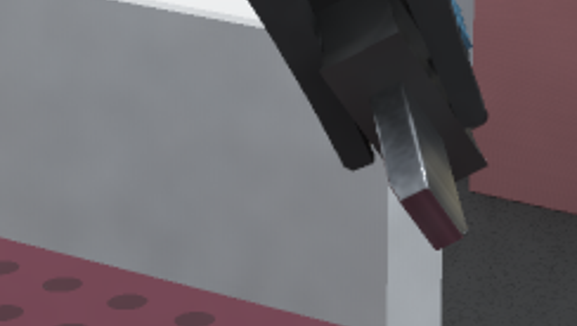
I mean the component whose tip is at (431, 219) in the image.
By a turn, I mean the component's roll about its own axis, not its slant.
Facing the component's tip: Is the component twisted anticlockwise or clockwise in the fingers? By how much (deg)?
7° anticlockwise

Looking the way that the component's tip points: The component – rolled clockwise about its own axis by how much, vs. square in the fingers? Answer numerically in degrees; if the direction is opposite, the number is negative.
7
